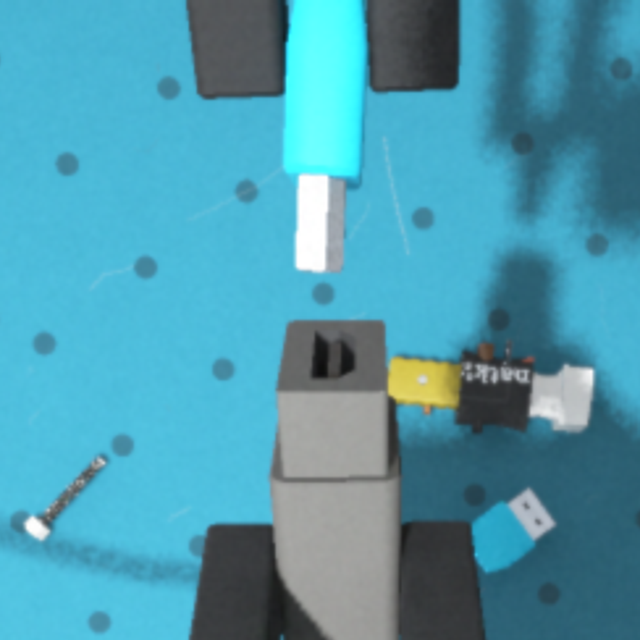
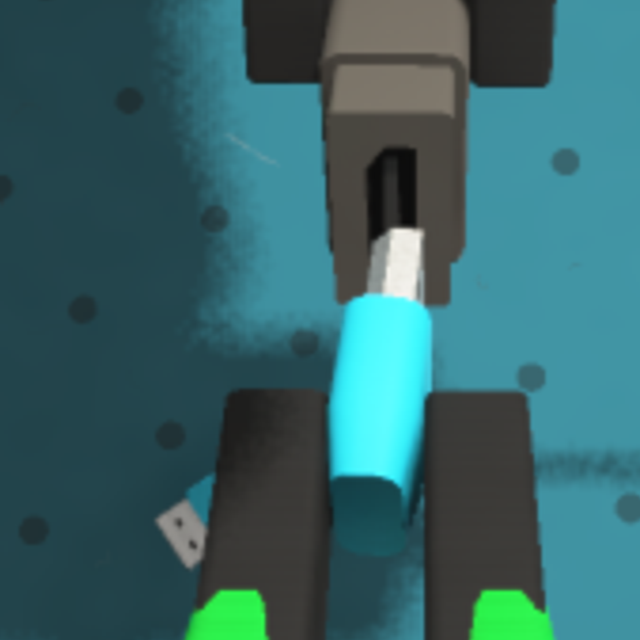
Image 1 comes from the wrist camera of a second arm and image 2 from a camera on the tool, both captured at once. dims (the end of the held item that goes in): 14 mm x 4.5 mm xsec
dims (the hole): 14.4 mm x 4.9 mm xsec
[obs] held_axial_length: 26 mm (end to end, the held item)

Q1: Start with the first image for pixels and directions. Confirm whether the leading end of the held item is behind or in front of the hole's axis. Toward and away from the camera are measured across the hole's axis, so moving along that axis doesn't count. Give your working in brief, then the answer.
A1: The first image: tip at (321, 271), hole at (334, 353)
The second image: tip at (400, 277), hole at (391, 214)
Let g be the gap along the axis, d the offset away from the first image's camera, and s the offset to the right in the first image
s ≈ -1.1 mm
In the first image it looks 8.6 mm out along the axis: 0.93 g + 0.36 d = 8.6
In the second image it looks 5.7 mm out along the axis: 0.51 g + 0.86 d + 0.11 s = 5.7
Solving: g = 8.6 mm, d = 1.7 mm
Answer: Behind

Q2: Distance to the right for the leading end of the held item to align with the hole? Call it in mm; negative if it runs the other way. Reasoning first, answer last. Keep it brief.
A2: Tip at (321, 271), hole at (334, 353)
Gap along the axis ≈ 8.5 mm
Pushed straight in, it lands at (324, 347)
Its miss has a component of 9.5 px to the left
Scale that way ≈ 8.73 px/mm
Offset = 9.5 / 8.73 = 1.1 mm
Answer: 1.1

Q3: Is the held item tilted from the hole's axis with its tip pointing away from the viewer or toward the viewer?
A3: Toward

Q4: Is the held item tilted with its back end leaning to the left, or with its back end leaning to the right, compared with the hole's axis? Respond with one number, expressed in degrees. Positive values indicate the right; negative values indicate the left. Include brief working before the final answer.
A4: Tip at (321, 271)
20 mm back along its center line: (329, 63)
If it were straight, that would be at (312, 60)
The difference has a component of 16.9 px to the right
At about 10.06 px/mm, that's 16.9 / 10.06 = 1.7 mm
Its back end leans asin(1.7 / 20) = 5° that way, so its tip points to the left
Answer: 5

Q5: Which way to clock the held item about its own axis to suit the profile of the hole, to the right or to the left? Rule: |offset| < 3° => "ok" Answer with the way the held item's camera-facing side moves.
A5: ok
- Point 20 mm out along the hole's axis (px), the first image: (327, 160)
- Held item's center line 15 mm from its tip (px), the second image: (382, 408)
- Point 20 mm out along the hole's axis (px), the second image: (382, 332)
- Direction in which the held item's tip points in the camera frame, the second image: [0.09, -0.87, 0.49]
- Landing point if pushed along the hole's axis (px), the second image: (403, 229)

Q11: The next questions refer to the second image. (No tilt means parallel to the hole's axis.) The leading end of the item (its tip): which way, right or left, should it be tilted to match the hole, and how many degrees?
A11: Left, 3°

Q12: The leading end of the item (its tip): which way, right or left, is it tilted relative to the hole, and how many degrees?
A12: Right, 3°
